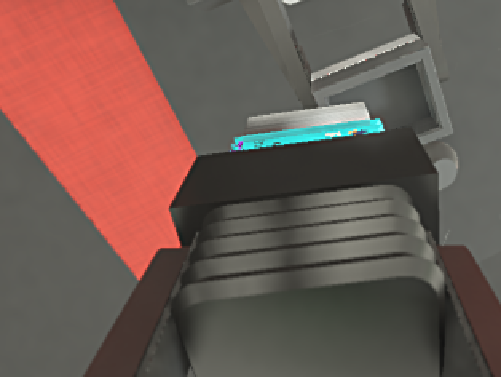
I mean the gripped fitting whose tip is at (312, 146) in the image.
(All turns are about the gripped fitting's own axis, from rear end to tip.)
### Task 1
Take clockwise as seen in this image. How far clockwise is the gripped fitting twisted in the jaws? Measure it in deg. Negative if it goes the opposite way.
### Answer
-8.0

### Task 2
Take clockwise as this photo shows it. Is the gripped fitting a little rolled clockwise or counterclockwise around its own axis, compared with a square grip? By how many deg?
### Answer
counterclockwise, 8.0 degrees

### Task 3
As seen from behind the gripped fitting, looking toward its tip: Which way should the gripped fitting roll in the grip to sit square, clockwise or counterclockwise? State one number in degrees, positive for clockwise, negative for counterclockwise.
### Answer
8.0

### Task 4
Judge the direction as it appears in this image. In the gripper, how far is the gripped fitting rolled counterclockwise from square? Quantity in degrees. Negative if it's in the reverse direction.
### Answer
8.0
